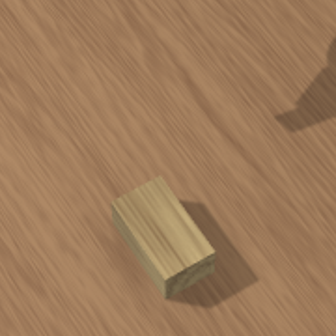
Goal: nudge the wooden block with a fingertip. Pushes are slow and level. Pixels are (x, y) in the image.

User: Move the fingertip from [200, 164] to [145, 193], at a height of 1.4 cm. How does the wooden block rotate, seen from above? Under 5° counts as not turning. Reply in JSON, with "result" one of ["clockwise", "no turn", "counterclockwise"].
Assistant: {"result": "counterclockwise"}
